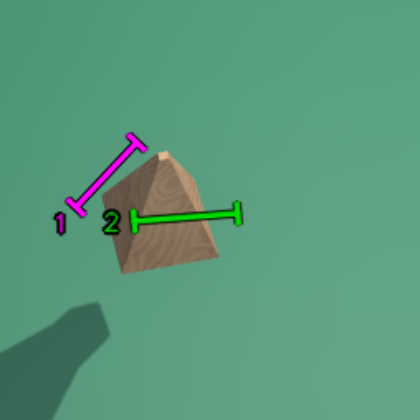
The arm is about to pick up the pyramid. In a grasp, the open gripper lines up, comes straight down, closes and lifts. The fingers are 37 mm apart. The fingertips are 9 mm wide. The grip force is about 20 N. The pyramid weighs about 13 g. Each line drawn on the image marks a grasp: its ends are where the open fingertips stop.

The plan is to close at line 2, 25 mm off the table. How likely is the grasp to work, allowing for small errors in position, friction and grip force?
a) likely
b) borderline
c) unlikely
c
